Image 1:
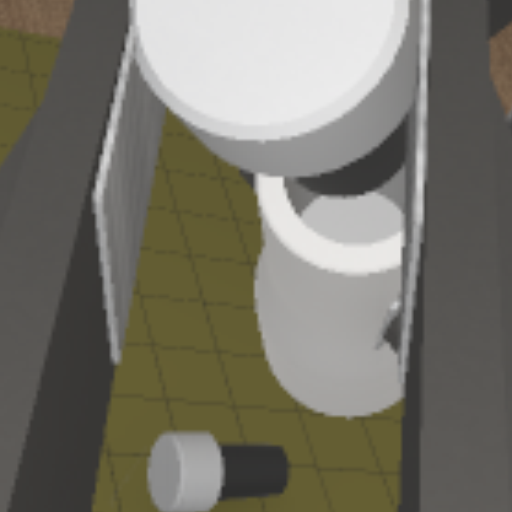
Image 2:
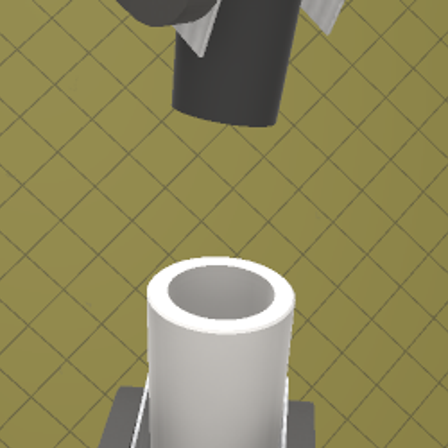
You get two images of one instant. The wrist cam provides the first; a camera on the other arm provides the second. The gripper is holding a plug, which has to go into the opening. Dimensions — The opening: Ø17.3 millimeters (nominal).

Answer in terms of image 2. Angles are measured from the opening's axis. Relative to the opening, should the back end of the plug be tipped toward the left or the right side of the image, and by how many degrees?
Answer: Toward the left side, 5.6 degrees
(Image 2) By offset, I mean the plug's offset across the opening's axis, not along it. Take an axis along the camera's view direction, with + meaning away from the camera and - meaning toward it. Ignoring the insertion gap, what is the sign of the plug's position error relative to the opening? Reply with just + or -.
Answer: +
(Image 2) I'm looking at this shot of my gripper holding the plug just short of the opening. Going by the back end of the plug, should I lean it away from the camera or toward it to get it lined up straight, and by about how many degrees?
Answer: Toward the camera, 8.5°
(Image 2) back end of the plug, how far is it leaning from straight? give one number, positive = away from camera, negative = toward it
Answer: +8.5°
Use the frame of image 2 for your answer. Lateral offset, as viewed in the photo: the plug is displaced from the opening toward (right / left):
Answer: Left
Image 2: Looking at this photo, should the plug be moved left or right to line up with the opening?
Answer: It should be moved right.
